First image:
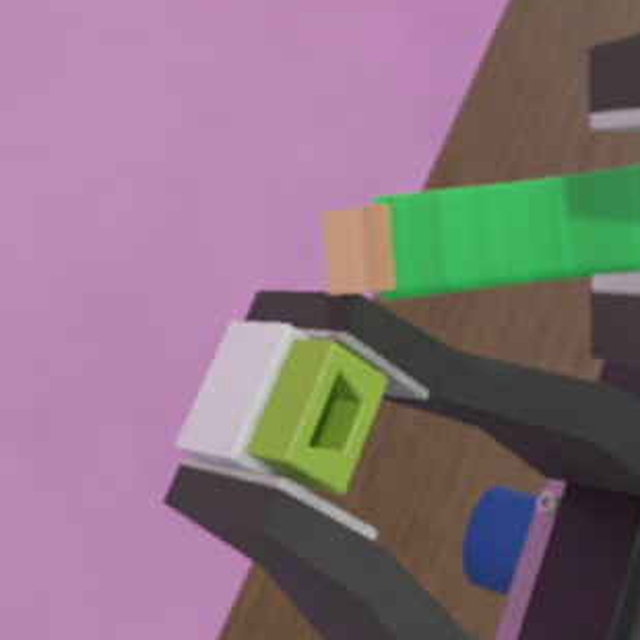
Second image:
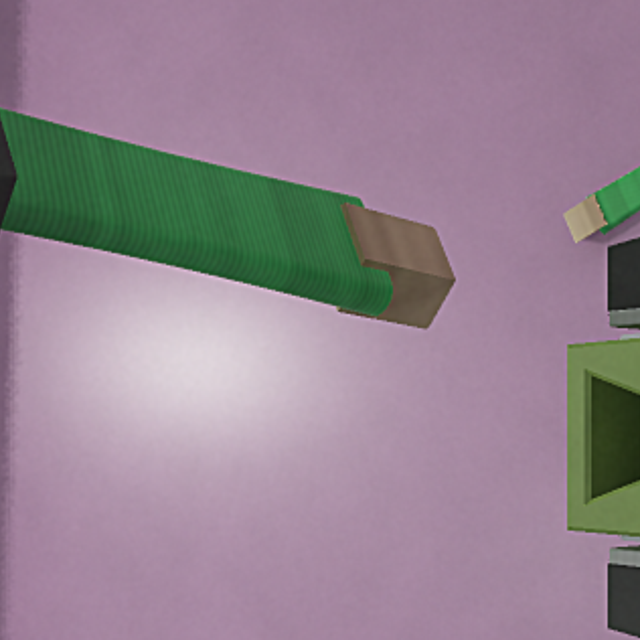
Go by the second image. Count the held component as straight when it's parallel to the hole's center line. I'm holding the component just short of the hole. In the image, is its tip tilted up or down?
Down

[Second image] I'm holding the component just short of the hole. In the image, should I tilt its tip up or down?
Up

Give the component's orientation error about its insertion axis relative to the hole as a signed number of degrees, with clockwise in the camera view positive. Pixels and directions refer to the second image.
-32°

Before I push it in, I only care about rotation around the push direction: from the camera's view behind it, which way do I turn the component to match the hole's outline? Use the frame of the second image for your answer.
Clockwise

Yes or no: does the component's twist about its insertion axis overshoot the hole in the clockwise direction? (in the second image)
No

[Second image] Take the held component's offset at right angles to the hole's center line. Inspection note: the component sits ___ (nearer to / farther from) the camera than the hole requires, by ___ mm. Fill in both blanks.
Farther from, 18.2 mm

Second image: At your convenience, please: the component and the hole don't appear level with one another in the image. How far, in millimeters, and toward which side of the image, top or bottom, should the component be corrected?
Toward the bottom, 14.2 mm

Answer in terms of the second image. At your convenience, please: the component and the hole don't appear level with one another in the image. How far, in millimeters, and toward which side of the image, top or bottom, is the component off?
Toward the top, 14.2 mm
